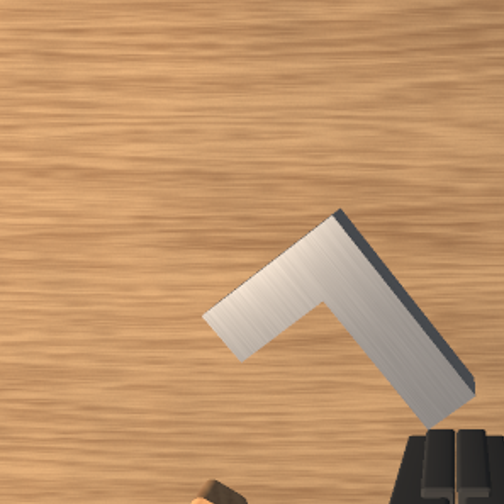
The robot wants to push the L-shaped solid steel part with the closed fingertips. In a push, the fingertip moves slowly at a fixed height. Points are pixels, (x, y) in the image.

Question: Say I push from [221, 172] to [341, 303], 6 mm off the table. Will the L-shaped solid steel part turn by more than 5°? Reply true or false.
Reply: false
